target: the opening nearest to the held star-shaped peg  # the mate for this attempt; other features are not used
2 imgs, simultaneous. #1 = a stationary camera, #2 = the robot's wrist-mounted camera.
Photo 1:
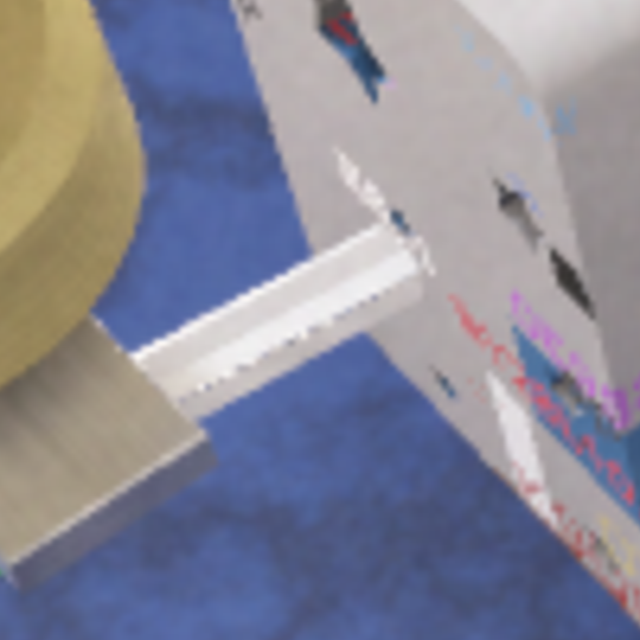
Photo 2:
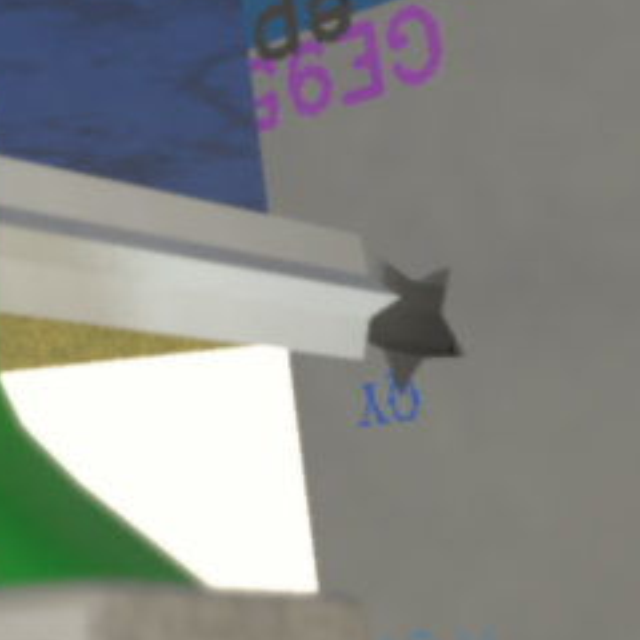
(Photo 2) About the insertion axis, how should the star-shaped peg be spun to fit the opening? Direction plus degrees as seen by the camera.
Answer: CW 26°
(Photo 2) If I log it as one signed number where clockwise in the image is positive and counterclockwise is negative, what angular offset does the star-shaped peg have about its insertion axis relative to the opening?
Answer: -26°
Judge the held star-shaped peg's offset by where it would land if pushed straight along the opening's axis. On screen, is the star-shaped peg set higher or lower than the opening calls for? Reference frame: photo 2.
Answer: higher
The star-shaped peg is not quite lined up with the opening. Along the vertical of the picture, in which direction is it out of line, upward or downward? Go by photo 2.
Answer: Upward
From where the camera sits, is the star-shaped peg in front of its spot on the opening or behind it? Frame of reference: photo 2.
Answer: in front
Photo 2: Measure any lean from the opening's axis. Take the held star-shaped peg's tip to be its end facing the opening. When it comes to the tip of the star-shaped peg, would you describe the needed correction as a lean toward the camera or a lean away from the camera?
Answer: Toward
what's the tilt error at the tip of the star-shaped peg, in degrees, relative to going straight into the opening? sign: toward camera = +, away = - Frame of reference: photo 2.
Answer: -3°
